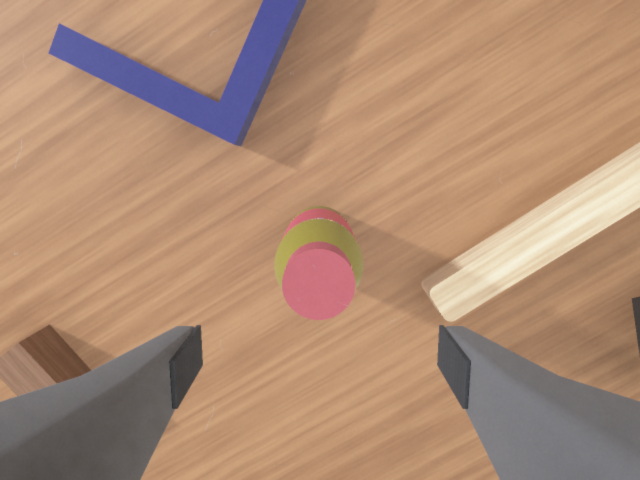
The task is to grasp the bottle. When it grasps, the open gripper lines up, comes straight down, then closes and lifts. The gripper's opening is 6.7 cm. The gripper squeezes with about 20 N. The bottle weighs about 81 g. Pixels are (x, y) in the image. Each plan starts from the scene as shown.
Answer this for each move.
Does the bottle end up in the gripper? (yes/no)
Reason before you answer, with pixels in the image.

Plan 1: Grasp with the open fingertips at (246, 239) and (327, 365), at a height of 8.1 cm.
Way in: clear.
The fingers overlap it by 2.2 cm from their tips.
They only catch its edge, so the first finger pushes it aside.
Answer: no

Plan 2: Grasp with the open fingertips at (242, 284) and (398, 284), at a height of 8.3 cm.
Way in: clear.
The fingers overlap it by 2.1 cm from their tips.
Width at the pads: 2.9 cm
Once gripped, the pads press on it about 25° from head-on.
Weight: about 81 g
Center of mass: (319, 253), 0.5 cm horizontally from the middle of where it's gripped
The pads can hold that.
Answer: yes

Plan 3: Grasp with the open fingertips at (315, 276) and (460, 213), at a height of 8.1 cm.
Way in: a finger hits the bottle at (320, 305).
Answer: no

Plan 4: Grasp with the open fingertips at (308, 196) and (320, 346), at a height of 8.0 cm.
Way in: clear.
The fingers overlap it by 2.4 cm from their tips.
Width at the pads: 3.2 cm
Once gripped, the pads press on it about 25° from head-on.
Weight: about 81 g
Center of mass: (319, 253), 0.2 cm horizontally from the middle of where it's gripped
The pads can hold that.
Answer: yes

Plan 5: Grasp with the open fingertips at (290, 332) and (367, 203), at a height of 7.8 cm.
Way in: clear.
The fingers overlap it by 2.6 cm from their tips.
Width at the pads: 3.5 cm
Once gripped, the pads press on it about 25° from head-on.
Weight: about 81 g
Center of mass: (319, 253), 0.4 cm horizontally from the middle of where it's gripped
The pads can hold that.
Answer: yes

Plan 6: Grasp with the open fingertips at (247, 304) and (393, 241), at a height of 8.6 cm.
Way in: clear.
The fingers overlap it by 1.8 cm from their tips.
Width at the pads: 2.7 cm
Once gripped, the pads press on it head-on.
Weight: about 81 g
Center of mass: (319, 253), 0.0 cm horizontally from the middle of where it's gripped
The pads can hold that.
Answer: yes
